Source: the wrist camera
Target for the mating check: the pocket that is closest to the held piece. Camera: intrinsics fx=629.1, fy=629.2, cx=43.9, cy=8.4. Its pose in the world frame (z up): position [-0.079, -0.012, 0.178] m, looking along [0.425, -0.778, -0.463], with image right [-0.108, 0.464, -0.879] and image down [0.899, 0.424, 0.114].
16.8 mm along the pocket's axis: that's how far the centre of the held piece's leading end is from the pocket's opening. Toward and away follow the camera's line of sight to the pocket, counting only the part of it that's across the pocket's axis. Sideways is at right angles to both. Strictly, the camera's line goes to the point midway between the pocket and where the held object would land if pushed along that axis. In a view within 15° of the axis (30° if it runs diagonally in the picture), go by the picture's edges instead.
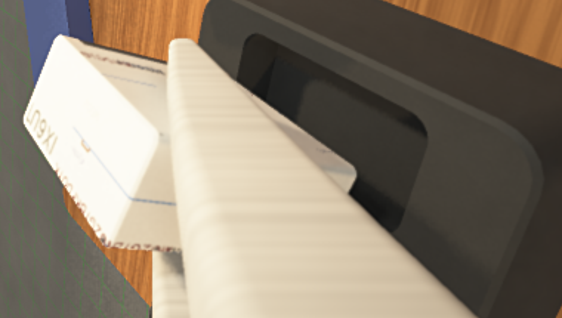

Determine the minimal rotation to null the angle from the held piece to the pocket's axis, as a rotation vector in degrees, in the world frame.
[-9, 18, 0]
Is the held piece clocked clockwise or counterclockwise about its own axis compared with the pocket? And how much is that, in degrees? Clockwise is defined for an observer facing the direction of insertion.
0°
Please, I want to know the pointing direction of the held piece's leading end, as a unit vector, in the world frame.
[0.30, 0.15, -0.94]
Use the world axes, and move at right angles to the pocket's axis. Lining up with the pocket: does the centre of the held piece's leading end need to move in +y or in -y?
-y
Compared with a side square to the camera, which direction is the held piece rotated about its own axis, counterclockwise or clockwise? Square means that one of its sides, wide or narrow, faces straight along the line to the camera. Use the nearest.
clockwise
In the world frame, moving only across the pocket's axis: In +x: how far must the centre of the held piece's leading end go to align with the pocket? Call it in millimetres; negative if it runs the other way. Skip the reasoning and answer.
-6
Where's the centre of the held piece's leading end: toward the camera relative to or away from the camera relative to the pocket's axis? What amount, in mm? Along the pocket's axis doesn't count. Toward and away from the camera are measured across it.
away, 4 mm
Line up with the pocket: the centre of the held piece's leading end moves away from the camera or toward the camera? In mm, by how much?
toward, 4 mm
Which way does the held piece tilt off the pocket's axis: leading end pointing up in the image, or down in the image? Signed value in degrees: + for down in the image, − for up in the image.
18
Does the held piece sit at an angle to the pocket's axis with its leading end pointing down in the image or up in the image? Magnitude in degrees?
down, 18°
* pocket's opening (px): (313, 124)
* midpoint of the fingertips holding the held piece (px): (172, 120)
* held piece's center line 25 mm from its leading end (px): (187, 146)
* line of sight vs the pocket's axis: 42°
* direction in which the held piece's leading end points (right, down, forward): [0.86, 0.23, 0.45]
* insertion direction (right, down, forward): [0.88, -0.11, 0.46]
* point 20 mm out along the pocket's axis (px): (257, 140)
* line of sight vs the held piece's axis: 42°
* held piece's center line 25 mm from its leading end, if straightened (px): (185, 183)
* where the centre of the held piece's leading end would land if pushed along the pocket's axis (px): (309, 144)
